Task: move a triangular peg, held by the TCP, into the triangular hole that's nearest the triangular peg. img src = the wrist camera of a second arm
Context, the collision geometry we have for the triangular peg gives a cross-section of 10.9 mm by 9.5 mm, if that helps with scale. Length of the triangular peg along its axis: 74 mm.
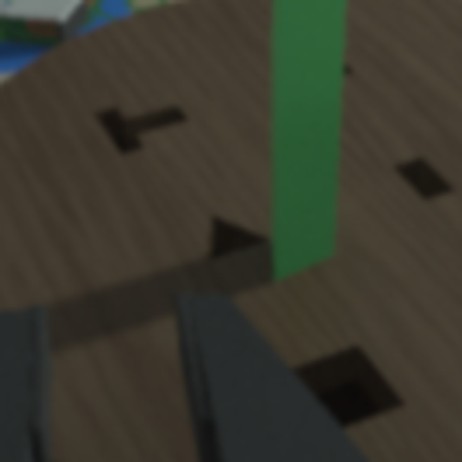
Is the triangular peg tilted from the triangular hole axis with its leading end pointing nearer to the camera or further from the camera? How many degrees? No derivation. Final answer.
2° further
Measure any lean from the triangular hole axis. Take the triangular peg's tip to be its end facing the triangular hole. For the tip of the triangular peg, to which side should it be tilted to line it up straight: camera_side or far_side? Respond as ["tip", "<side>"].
["tip", "camera_side"]
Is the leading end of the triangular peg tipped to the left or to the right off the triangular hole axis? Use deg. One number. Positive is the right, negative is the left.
-1
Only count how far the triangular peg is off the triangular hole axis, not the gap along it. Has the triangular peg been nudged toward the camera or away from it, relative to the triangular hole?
Toward it
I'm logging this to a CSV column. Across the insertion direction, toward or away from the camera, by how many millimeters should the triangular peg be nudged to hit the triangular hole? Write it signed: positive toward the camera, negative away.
-5.2
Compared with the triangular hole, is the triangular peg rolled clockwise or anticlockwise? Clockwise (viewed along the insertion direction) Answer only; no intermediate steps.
anticlockwise
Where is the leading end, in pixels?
(293, 256)
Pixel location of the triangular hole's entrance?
(229, 238)
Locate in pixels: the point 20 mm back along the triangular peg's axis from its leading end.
(295, 154)
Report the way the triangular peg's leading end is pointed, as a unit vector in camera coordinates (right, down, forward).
[0.01, 0.75, 0.67]
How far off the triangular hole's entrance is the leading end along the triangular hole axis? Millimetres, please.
0.3 mm
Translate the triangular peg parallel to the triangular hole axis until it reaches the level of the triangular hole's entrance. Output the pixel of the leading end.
(293, 258)
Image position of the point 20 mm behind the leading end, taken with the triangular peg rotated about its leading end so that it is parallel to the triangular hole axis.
(293, 151)
